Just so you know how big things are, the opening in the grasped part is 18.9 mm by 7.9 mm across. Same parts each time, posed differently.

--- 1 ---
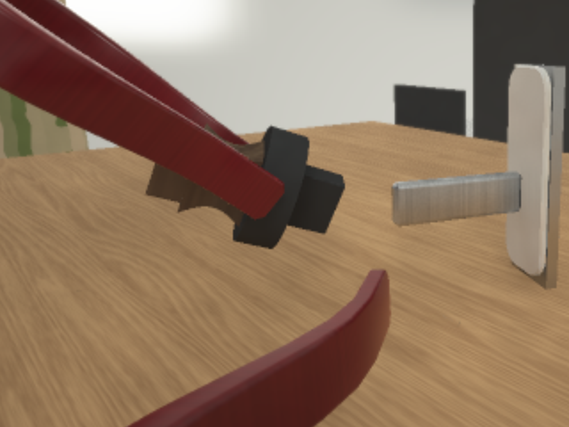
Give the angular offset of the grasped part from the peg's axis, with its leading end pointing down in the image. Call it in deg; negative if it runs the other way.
21
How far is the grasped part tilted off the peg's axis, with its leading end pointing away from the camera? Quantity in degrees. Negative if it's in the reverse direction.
5
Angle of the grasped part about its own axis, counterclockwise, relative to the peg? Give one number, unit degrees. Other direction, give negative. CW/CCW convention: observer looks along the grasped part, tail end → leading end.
-14
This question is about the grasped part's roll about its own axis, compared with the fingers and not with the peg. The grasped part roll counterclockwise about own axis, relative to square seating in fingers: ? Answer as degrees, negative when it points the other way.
-14
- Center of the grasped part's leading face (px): [334, 204]
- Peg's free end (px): [393, 204]

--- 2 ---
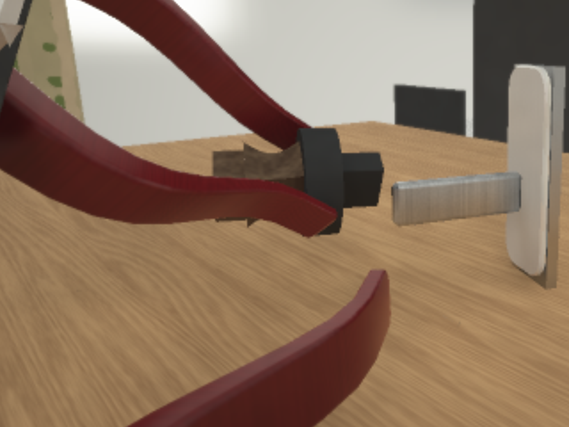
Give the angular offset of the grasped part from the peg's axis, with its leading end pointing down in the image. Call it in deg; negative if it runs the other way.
3
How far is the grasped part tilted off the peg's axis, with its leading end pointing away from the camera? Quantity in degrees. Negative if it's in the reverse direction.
-1
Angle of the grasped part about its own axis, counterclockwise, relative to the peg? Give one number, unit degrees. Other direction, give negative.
-33
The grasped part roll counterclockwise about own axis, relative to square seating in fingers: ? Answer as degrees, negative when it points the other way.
0
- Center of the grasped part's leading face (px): [378, 179]
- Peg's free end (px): [393, 204]

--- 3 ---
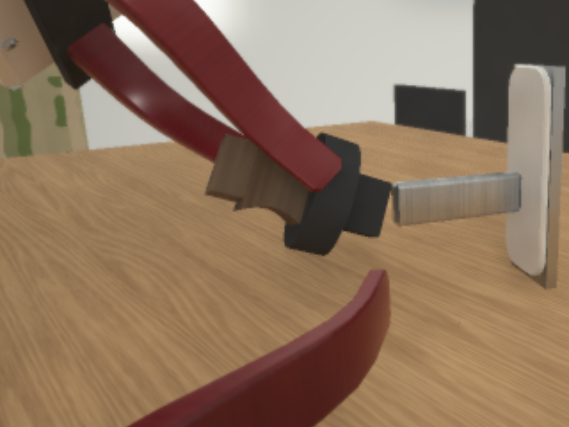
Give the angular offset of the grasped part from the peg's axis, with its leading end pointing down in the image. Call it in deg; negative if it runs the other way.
21
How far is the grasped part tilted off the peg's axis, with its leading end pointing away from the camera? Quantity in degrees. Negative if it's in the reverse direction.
6
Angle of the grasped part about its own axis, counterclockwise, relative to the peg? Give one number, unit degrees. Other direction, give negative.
18
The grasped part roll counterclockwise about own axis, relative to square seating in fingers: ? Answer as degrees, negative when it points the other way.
-9
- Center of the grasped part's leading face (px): [381, 210]
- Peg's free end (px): [393, 204]

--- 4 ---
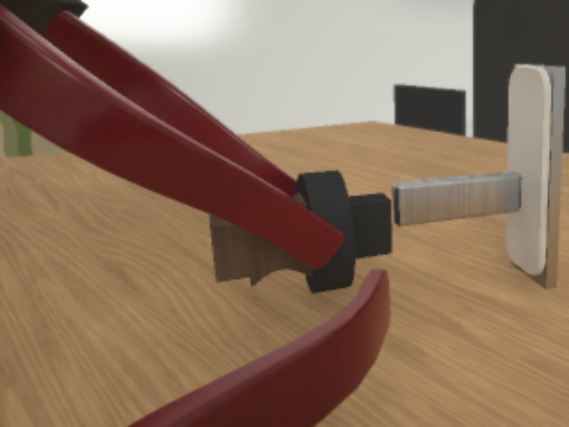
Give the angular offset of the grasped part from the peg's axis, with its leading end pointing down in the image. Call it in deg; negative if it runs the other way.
0
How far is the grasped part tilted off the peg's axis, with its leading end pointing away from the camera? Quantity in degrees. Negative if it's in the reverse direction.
1
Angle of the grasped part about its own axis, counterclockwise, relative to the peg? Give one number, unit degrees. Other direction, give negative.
-1
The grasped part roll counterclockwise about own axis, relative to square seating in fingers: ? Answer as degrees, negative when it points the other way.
0
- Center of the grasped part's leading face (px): [387, 222]
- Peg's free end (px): [393, 204]

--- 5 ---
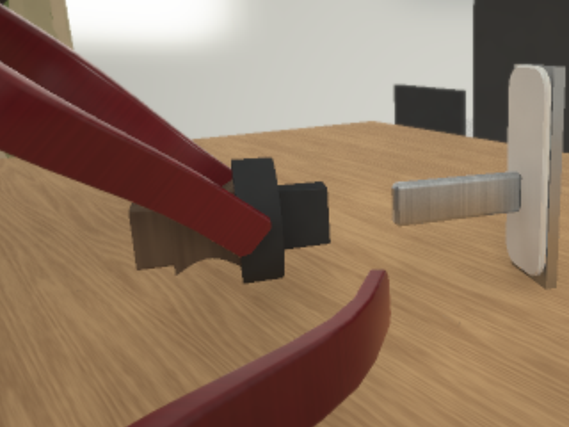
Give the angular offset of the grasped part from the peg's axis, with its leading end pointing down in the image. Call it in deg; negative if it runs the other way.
0
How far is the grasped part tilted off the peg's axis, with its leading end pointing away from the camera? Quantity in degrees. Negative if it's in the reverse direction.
0
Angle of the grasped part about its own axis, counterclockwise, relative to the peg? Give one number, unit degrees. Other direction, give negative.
0
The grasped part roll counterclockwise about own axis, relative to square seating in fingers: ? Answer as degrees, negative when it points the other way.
0
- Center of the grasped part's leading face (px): [326, 212]
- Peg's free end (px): [393, 204]

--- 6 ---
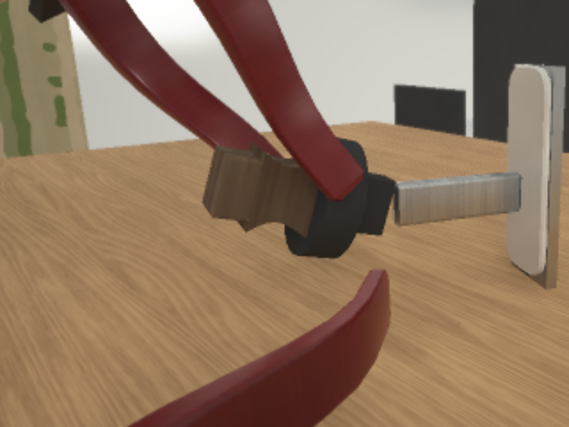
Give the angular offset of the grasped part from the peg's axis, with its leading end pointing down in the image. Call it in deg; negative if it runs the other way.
13
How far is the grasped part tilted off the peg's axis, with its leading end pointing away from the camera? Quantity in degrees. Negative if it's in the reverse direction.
15
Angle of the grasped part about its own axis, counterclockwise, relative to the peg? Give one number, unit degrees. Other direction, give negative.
-2
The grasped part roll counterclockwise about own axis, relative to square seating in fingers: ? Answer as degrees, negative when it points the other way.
-23
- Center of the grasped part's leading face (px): [383, 205]
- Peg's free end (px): [393, 204]

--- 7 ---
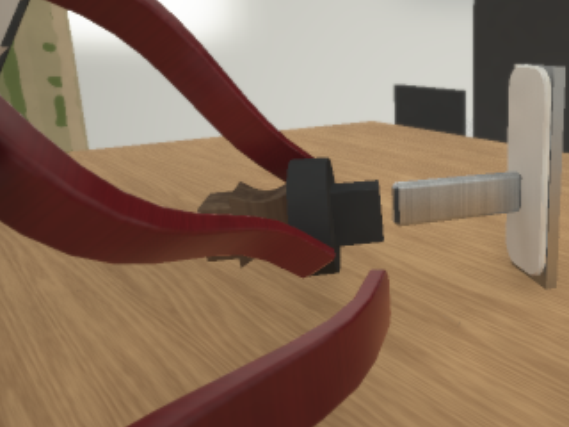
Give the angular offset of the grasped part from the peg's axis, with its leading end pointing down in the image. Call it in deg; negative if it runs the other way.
1
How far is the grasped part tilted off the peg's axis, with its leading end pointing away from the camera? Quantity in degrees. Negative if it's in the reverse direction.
-14
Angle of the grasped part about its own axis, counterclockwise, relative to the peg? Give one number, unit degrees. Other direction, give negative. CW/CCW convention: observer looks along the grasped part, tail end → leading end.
-4
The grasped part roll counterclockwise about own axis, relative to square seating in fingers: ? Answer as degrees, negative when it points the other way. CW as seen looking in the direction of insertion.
29
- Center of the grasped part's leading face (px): [381, 210]
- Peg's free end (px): [393, 204]

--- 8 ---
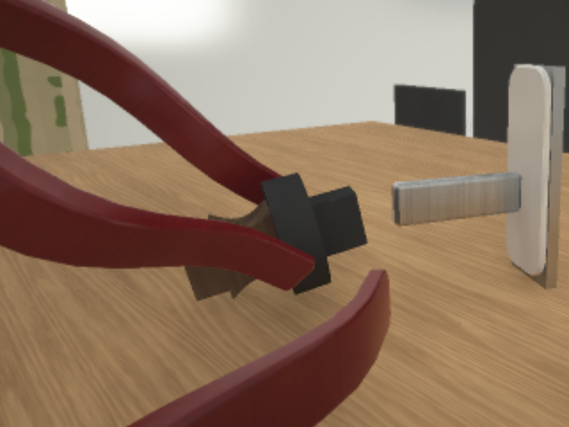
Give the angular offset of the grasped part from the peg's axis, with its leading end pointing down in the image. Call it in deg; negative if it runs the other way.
-11
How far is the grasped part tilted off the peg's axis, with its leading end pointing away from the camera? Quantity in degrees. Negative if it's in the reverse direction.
-2
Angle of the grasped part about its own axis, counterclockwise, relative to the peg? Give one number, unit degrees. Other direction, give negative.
-3
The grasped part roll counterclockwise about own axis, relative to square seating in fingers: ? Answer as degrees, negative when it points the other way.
18
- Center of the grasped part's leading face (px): [358, 214]
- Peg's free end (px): [393, 204]
